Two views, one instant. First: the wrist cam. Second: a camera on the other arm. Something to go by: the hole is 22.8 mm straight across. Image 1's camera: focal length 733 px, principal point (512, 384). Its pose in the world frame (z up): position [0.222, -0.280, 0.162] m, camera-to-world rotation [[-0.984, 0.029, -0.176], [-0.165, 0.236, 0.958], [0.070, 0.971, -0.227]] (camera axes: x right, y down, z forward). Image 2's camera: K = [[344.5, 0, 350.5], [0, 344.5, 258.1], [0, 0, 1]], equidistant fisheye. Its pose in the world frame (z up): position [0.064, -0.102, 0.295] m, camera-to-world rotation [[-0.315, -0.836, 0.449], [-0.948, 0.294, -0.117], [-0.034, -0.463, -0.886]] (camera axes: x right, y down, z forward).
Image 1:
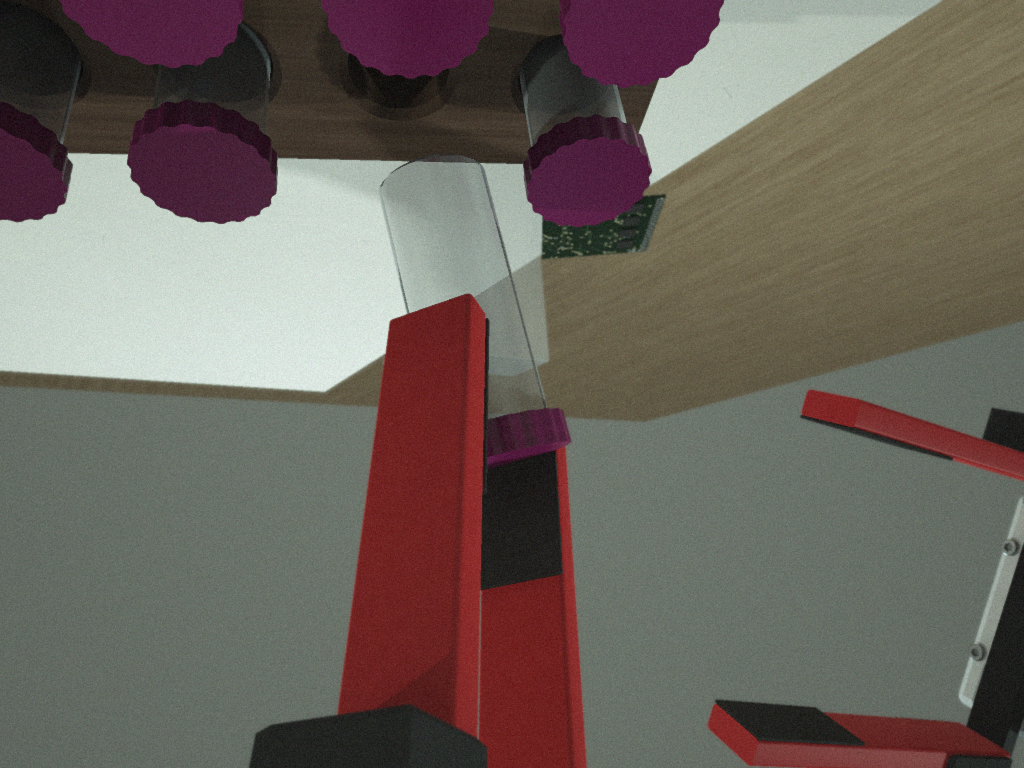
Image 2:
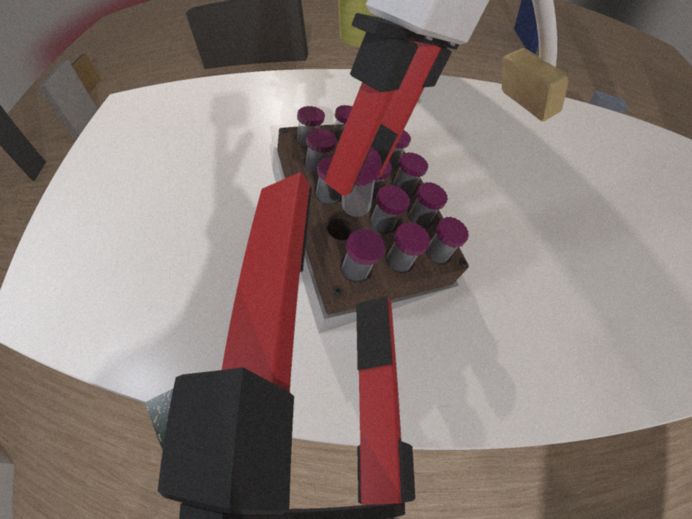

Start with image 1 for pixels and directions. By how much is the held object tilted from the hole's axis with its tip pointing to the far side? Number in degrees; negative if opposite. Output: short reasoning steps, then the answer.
If it were straight, the held object would be seen about 47° from end-on
It's seen about 63° from end-on
Its back end leans 63 - 47 = 16° to the far side, so its tip points to the near side
=> -16
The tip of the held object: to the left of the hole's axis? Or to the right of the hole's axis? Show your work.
Tip at (431, 180), hole at (399, 74)
Gap along the axis ≈ 35.2 mm
Pushed straight in, it lands at (422, 60)
Its miss has a component of 23.4 px right
Scale that way ≈ 4.51 px/mm
Offset = 23.4 / 4.51 = 5.2 mm
=> right
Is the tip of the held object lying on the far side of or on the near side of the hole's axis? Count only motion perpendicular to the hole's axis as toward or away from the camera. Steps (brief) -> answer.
Image 1: tip at (431, 180), hole at (399, 74)
Image 2: tip at (356, 204), hole at (341, 227)
Let g be the gap along the axis, d the offset away from image 1's camera, and s the offset to the right in image 1
s ≈ 5.2 mm
In image 1 it looks 19.4 mm out along the axis: 0.63 g + 0.78 d - 0.02 s = 19.4
In image 2 it looks 20.2 mm out along the axis: 0.62 g - 0.46 d - 0.63 s = 20.2
Solving: g = 35.3 mm, d = -3.5 mm
=> near side
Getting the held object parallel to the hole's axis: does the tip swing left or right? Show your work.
Tip at (431, 180)
50 mm back along its center line: (491, 421)
If it were straight, that would be at (448, 404)
The difference has a component of 45.1 px right
At about 5.64 px/mm, that's 45.1 / 5.64 = 8.0 mm
Its back end leans asin(8.0 / 50) = 9° that way, so its tip points left
=> right
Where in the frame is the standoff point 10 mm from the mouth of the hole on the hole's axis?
(401, 105)
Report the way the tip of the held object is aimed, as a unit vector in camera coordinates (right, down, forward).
[-0.24, -0.95, 0.18]
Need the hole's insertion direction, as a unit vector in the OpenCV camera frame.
[-0.11, -0.88, 0.46]
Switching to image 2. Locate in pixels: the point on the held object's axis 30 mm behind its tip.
(357, 184)
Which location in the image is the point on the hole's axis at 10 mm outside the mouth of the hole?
(343, 220)
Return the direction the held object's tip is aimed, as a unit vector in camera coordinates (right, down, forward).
[-0.01, 0.30, 0.95]
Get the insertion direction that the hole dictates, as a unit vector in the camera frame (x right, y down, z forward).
[-0.21, 0.52, 0.83]
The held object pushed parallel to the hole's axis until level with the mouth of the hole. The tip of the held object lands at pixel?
(347, 231)
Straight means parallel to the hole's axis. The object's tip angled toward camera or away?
away
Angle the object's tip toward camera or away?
toward
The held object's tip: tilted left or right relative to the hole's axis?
right
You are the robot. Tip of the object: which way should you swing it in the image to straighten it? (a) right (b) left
b
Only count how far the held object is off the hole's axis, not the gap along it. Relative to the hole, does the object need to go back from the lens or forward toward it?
Back from the lens, 2.1 mm.
